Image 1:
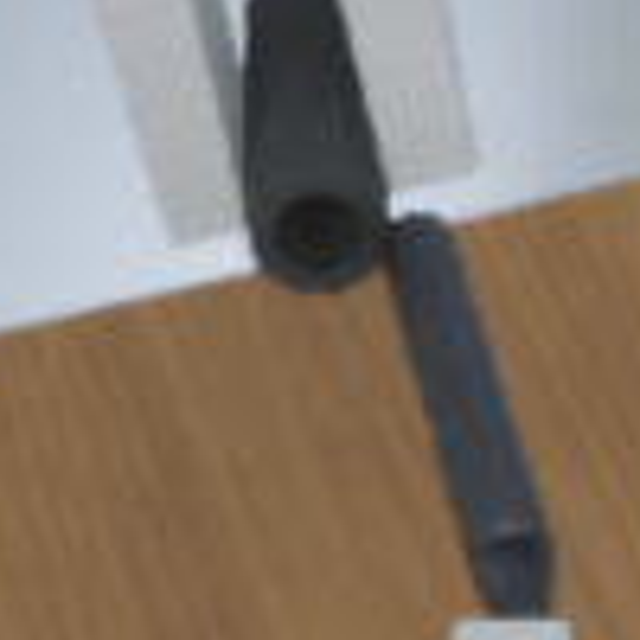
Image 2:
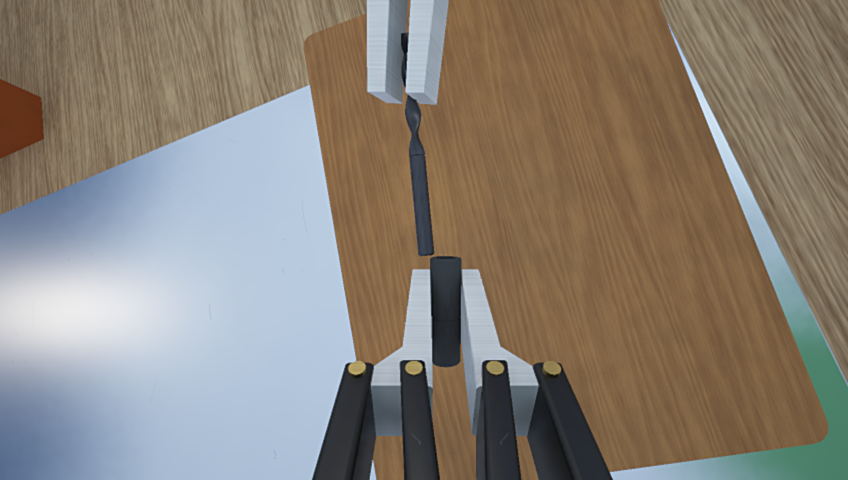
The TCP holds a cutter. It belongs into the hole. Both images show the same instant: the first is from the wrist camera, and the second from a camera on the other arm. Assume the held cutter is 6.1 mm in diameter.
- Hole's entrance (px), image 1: (319, 234)
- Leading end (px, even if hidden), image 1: (414, 238)
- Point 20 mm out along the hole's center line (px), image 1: (327, 377)
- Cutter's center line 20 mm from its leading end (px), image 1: (463, 396)
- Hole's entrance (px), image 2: (445, 257)
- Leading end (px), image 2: (426, 255)
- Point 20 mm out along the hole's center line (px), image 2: (446, 203)
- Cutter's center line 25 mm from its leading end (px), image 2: (420, 189)
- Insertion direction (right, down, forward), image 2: [0.00, 1.00, 0.09]
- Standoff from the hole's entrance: 0.0 cm
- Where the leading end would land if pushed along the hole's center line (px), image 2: (426, 257)
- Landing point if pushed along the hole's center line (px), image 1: (414, 234)
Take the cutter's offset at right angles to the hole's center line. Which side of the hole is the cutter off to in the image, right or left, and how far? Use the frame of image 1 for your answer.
Right, 7 mm
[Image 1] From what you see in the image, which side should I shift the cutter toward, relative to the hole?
The left
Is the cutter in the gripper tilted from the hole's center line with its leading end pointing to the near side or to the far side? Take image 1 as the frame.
Near side
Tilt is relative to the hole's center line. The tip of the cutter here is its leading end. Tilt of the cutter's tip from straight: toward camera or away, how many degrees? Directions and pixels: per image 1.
Toward, 5°
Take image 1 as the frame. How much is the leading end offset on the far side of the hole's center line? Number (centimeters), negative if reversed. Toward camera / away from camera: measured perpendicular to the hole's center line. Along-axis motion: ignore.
0.1
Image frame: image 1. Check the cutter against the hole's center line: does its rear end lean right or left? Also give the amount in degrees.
6 degrees right
